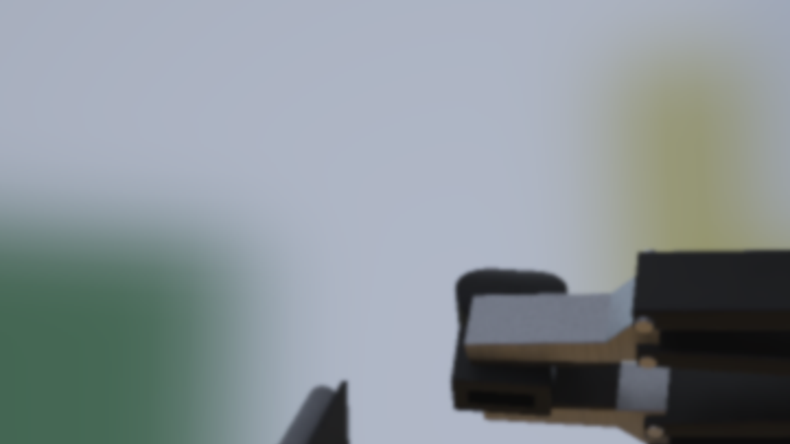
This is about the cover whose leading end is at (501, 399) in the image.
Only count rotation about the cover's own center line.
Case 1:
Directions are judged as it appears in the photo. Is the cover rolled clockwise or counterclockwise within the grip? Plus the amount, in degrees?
Clockwise, 6°
